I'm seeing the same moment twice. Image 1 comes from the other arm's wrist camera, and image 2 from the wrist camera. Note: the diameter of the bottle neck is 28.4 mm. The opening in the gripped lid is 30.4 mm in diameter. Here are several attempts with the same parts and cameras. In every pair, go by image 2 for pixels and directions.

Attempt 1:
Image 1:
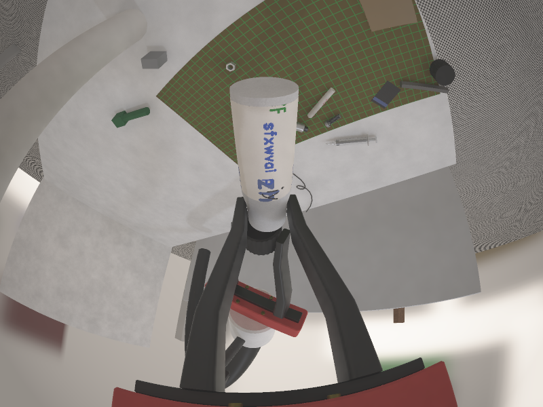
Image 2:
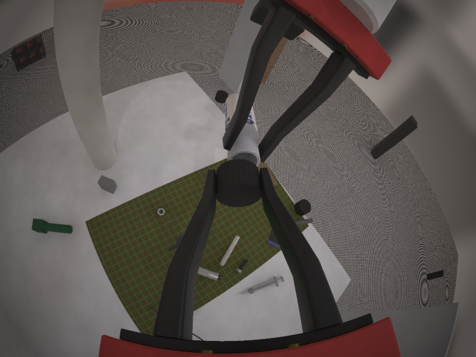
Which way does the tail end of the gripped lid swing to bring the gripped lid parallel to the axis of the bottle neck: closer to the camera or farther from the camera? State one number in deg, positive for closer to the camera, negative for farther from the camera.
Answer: +2

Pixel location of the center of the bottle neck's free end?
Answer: (244, 162)

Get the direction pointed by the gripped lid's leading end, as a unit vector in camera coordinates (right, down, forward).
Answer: [-0.05, -0.81, 0.59]

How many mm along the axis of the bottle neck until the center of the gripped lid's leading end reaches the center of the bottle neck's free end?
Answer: 12.0 mm

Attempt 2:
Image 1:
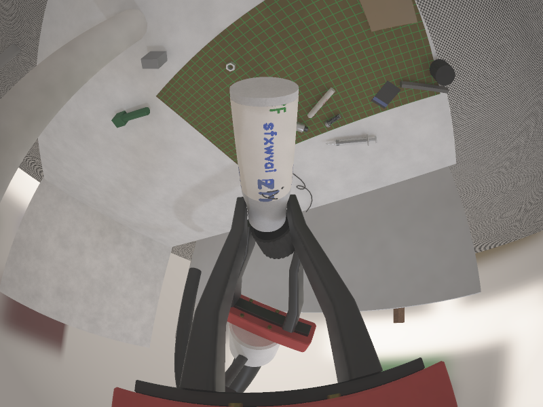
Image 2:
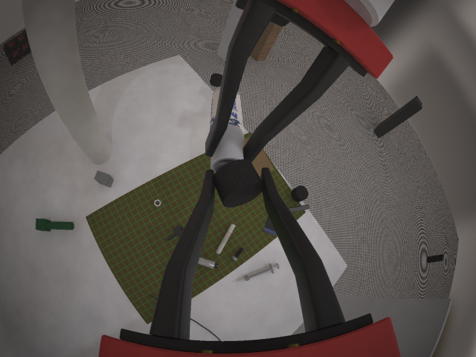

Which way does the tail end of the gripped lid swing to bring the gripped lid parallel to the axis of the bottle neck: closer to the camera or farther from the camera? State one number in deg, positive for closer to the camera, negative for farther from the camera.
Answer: +1

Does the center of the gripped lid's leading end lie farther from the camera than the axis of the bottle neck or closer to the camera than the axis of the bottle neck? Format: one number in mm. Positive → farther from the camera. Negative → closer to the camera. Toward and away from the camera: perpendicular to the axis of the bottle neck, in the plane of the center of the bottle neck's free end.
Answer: -0.8

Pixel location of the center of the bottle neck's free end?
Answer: (227, 167)

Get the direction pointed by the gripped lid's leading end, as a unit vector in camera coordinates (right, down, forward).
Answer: [-0.40, -0.80, 0.45]

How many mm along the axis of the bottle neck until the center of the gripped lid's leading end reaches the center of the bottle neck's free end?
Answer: 6.3 mm

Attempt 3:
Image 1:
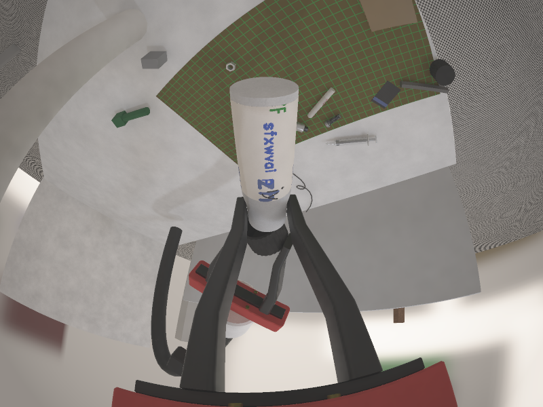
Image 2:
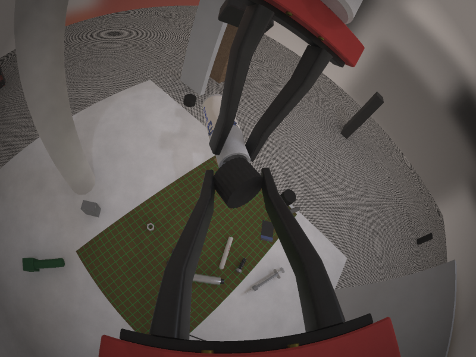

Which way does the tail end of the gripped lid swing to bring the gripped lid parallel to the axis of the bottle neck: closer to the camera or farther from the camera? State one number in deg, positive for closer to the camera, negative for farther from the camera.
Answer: +5

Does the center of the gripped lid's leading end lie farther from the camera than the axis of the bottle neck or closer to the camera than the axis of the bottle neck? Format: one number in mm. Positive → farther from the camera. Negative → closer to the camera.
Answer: -1.5

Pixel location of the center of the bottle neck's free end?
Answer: (234, 164)

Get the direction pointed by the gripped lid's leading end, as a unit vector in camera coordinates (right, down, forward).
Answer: [-0.57, -0.67, 0.48]

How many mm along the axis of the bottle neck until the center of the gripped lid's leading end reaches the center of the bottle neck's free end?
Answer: 9.8 mm

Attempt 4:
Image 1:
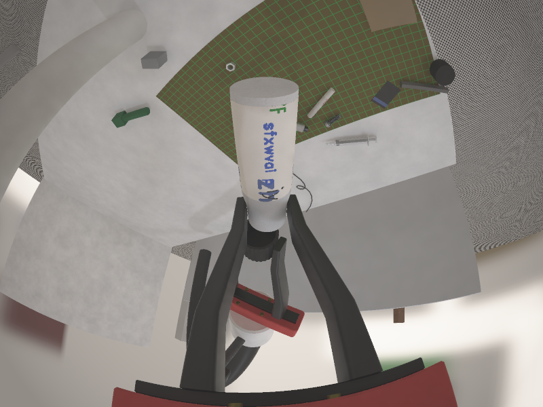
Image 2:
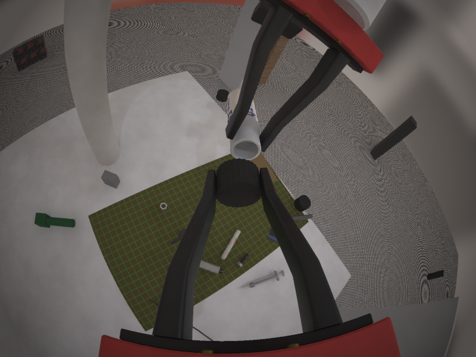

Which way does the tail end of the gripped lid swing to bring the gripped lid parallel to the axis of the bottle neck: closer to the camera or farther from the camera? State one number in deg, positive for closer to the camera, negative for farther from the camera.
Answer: 0

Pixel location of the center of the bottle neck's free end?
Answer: (245, 150)

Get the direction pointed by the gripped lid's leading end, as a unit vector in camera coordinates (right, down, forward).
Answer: [-0.05, -0.78, 0.62]

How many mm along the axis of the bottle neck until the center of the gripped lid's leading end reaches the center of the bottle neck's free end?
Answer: 26.2 mm

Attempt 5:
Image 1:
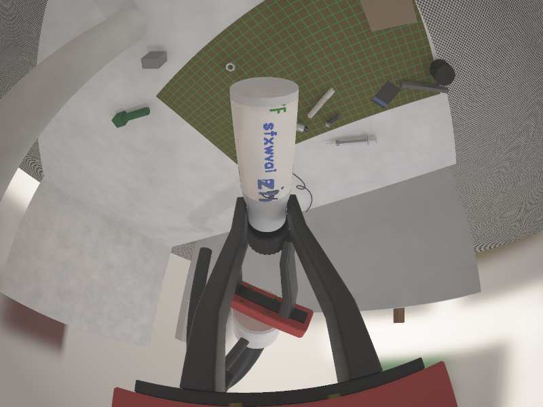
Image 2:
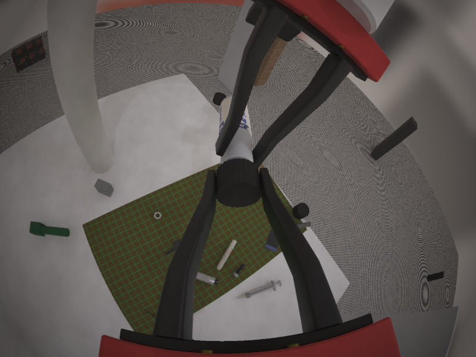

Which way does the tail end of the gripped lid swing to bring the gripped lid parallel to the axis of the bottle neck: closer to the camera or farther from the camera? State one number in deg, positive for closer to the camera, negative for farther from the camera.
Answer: 0

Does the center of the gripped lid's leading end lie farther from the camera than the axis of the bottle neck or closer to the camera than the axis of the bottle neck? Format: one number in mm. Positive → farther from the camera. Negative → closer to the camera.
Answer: 0.0

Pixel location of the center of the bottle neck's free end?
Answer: (237, 168)

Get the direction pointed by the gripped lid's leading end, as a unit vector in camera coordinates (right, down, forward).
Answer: [-0.05, -0.78, 0.62]

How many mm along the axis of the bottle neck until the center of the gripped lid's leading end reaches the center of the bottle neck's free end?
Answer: 5.7 mm

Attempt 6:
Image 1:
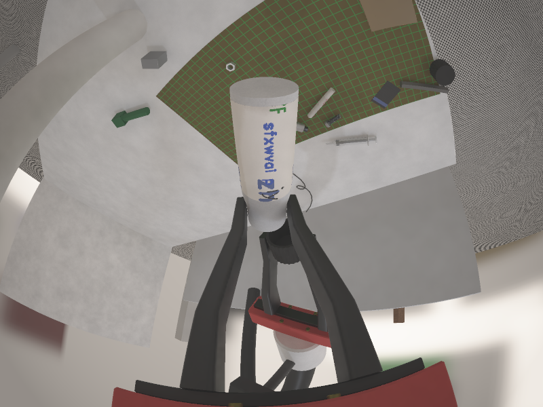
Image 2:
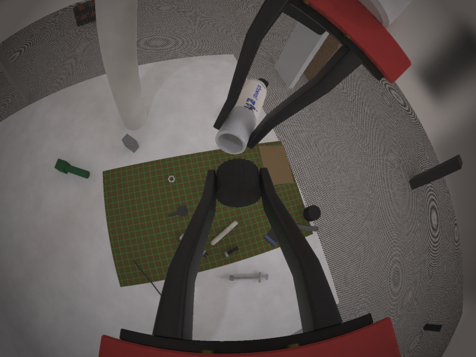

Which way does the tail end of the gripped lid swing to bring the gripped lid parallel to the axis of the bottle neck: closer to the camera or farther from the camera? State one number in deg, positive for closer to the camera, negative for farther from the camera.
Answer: -8

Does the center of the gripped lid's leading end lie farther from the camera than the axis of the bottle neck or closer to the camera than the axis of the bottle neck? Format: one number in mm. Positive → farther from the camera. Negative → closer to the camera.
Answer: +4.6

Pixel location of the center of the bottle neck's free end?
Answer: (230, 143)

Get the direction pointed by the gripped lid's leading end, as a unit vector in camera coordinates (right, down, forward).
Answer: [-0.05, -0.78, 0.62]

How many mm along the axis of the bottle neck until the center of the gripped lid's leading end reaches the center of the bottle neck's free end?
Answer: 23.6 mm
